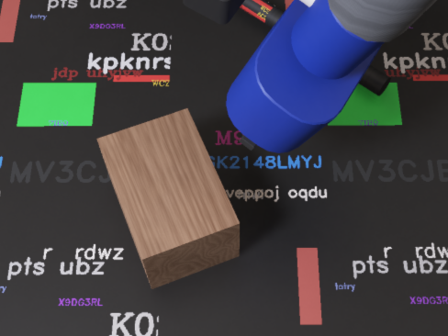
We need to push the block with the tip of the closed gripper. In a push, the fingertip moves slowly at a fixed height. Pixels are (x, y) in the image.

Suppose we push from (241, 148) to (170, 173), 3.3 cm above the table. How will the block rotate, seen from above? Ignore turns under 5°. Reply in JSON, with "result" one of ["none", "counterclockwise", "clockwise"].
{"result": "counterclockwise"}

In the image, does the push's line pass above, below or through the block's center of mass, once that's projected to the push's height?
Above it

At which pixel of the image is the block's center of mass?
(169, 198)
